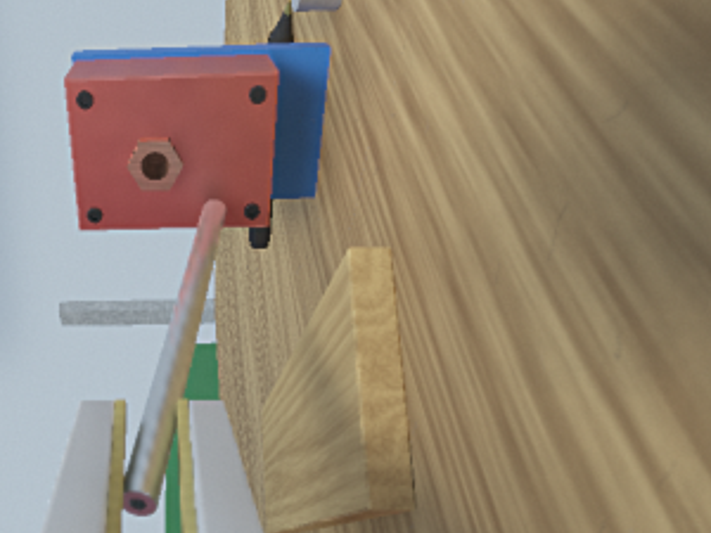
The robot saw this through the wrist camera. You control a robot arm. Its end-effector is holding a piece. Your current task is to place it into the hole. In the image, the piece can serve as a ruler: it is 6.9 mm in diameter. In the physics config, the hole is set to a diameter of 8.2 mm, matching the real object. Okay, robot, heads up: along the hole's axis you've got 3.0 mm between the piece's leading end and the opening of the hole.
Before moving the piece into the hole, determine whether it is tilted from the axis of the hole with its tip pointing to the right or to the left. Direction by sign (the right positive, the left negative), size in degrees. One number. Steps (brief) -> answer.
Tip at (214, 210)
50 mm back along its center line: (189, 306)
If it were straight, that would be at (224, 287)
The difference has a component of 35.8 px to the left
At about 4.28 px/mm, that's 35.8 / 4.28 = 8.4 mm
Its tail end leans asin(8.4 / 50) = 10° that way, so its tip points to the right
So: 10
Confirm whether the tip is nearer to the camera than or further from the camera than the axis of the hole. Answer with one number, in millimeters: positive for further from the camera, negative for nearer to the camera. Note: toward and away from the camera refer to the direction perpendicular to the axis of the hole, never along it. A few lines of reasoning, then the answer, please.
Tip at (214, 210), hole at (155, 166)
Gap along the axis ≈ 3.0 mm
Pushed straight in, it lands at (213, 207)
Its miss has a component of 43.8 px further from the camera
Scale that way ≈ 3.38 px/mm
Offset = 43.8 / 3.38 = 13.0 mm
So: 13.0
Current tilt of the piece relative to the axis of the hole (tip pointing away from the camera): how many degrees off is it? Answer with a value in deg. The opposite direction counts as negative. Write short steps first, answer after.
If it were straight, the piece would be seen about 21° from end-on
It's seen about 27° from end-on
Its tail end leans 27 - 21 = 6° further from the camera, so its tip points nearer to the camera
So: -6
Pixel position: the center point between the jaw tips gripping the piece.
(151, 410)
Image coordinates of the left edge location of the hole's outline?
(140, 167)
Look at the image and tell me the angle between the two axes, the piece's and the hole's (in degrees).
11
